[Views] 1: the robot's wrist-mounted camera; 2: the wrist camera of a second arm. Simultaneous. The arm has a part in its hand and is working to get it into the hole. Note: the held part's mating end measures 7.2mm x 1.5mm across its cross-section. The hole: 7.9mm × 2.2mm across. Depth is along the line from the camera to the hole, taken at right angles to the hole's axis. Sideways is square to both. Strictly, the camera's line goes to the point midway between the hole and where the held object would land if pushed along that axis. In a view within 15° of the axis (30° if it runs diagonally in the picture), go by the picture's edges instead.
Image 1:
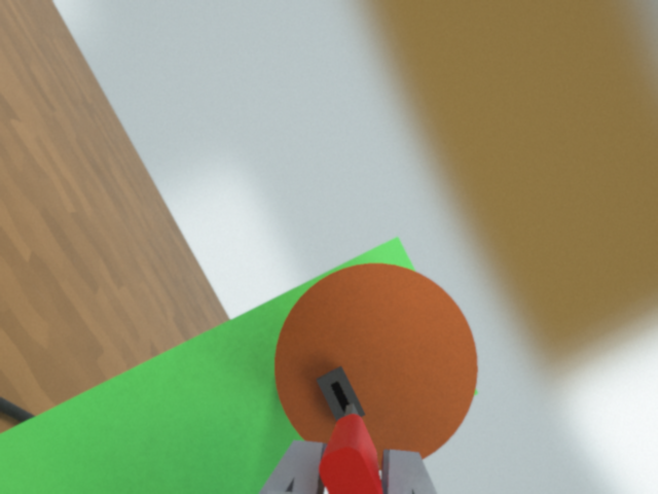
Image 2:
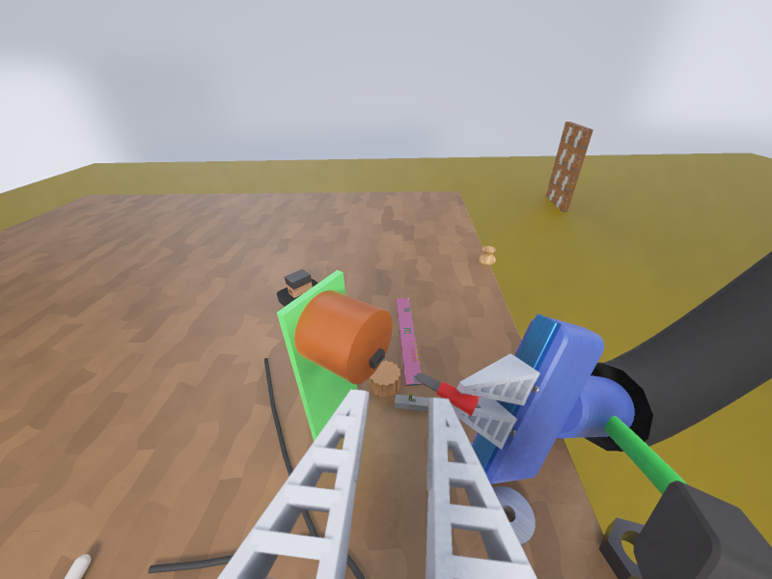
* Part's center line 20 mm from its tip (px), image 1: (355, 446)
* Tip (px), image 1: (357, 416)
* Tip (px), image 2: (416, 374)
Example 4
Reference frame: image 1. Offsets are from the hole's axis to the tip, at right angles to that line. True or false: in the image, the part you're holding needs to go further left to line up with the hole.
True
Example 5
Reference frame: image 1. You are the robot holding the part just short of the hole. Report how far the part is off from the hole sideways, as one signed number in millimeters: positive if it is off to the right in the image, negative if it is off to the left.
+1 mm
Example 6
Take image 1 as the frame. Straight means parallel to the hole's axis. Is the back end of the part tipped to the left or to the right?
left
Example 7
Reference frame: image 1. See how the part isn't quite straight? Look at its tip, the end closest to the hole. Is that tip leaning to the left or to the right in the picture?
Right
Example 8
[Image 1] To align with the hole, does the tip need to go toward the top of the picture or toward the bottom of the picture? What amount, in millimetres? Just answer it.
0 mm
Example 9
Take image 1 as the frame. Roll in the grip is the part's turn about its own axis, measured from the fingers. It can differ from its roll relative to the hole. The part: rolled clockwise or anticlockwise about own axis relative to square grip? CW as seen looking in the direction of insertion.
Anticlockwise
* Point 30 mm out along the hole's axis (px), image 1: (351, 418)
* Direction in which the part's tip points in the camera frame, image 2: [-0.85, -0.39, 0.36]
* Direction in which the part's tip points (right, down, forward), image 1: [0.06, 0.03, 1.00]
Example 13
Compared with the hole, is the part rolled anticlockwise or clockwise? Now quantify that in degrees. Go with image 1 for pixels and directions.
2 deg clockwise
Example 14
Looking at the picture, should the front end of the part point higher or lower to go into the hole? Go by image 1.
lower
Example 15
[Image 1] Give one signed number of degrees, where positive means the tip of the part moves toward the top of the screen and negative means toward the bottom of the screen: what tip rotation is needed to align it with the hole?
-5
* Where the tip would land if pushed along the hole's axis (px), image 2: (380, 357)
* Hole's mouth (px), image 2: (379, 359)
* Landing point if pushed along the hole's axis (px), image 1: (347, 398)
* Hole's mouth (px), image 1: (341, 397)
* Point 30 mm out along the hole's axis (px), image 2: (419, 378)
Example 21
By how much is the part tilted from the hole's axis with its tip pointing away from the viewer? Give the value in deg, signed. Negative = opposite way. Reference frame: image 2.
-7
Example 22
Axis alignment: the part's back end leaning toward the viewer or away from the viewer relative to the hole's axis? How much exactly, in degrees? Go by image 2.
7 deg away
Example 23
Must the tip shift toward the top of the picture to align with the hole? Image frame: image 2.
No
